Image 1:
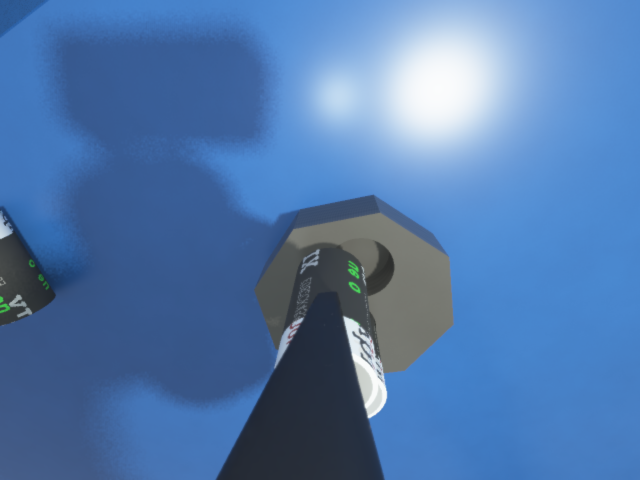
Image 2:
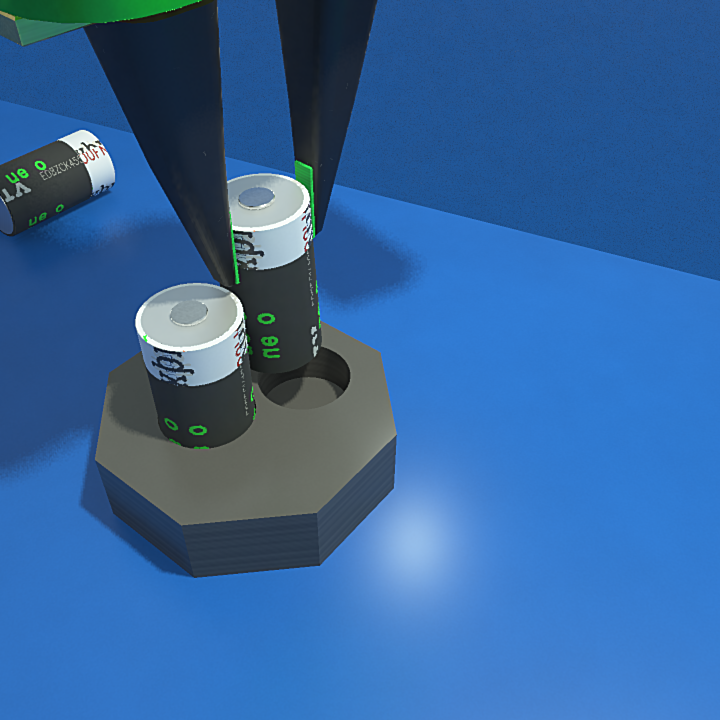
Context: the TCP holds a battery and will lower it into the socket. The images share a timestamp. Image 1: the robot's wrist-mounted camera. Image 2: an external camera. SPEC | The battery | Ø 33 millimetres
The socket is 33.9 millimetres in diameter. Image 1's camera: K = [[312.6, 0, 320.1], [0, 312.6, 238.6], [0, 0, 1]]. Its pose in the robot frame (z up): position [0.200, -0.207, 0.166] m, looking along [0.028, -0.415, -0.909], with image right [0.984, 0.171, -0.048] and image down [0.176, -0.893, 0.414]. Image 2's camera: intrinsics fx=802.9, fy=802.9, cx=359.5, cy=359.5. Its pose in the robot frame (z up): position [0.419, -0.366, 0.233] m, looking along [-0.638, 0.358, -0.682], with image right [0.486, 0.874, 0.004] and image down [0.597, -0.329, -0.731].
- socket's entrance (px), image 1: [360, 269]
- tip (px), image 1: [330, 277]
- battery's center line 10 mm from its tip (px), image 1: [329, 289]
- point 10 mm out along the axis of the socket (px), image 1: [361, 279]
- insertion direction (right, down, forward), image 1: [0.05, -0.41, 0.91]
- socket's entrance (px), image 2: [304, 375]
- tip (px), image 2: [277, 342]
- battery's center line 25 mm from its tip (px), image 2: [269, 289]
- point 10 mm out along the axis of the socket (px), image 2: [302, 355]
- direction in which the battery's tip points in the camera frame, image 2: [0.03, 0.72, 0.69]
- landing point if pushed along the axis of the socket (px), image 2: [278, 355]
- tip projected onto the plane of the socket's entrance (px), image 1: [330, 270]
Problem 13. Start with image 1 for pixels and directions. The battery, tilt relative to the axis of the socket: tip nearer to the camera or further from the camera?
nearer
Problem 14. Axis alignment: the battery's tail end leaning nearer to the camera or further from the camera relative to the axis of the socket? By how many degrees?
2° further
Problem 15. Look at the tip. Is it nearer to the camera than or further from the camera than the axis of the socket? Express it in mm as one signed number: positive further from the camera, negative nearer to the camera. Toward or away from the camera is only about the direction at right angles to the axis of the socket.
0
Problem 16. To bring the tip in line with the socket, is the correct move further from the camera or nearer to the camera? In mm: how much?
0 mm
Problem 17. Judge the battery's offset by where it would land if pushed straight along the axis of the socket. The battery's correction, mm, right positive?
15 mm
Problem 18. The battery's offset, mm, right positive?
-15 mm
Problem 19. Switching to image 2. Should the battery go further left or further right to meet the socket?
right
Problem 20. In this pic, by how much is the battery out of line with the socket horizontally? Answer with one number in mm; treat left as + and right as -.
+9 mm
